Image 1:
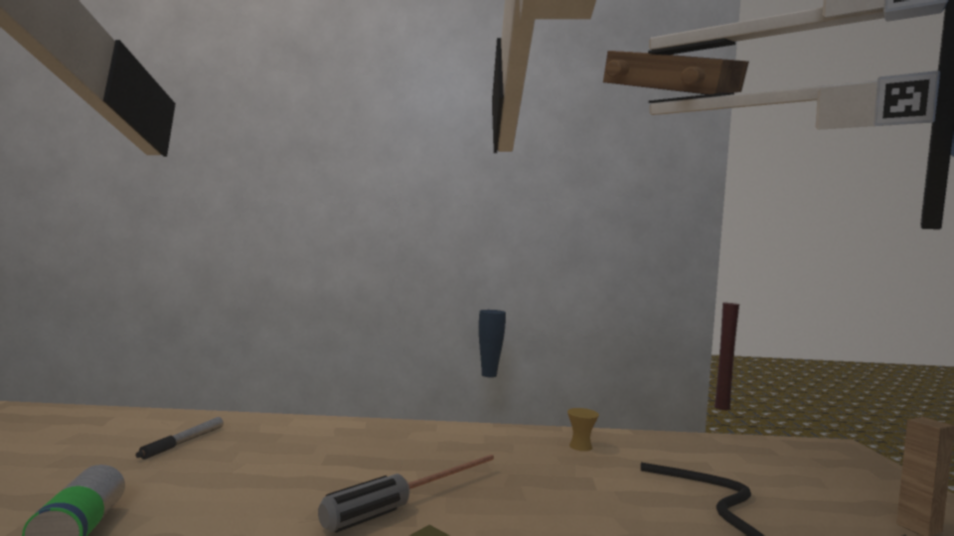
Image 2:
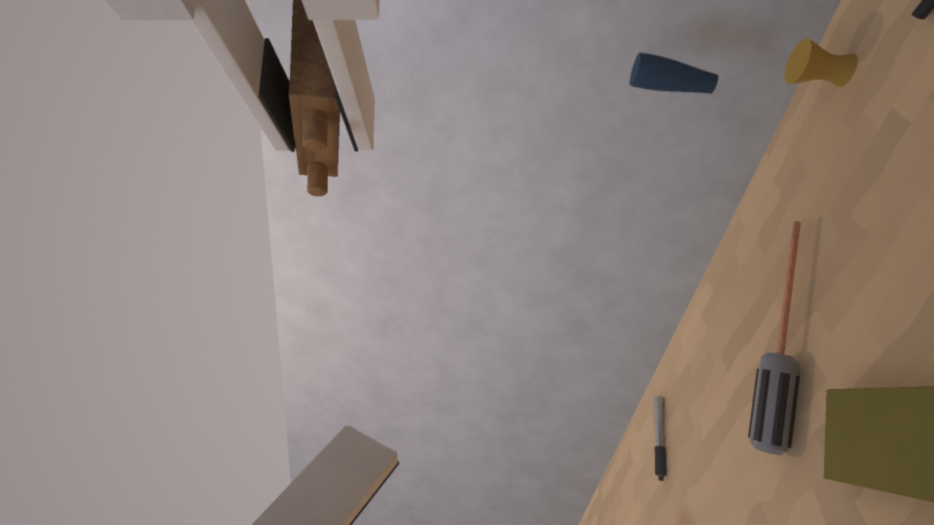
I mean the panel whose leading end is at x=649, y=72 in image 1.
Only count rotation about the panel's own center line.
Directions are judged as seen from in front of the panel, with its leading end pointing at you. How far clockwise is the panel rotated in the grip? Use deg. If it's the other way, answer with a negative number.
+13
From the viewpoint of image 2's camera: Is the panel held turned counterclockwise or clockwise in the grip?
Clockwise
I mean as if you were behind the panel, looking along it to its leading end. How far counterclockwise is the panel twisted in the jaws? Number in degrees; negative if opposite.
+13
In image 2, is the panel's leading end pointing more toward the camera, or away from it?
Toward
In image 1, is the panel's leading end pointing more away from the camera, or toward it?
Toward
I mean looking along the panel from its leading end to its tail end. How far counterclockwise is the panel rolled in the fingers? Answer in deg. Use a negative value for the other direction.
-13
